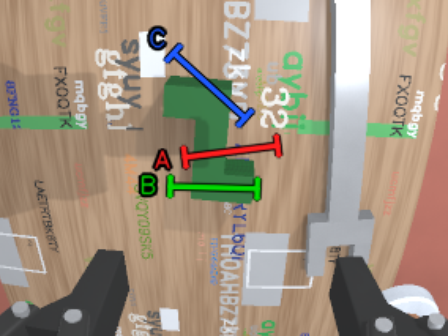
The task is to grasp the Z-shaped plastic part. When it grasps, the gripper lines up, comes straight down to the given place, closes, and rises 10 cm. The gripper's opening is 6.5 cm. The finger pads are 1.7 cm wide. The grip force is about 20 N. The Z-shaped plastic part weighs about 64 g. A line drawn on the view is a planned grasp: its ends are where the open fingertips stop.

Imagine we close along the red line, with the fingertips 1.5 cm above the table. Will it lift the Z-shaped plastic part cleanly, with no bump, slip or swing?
Yes.
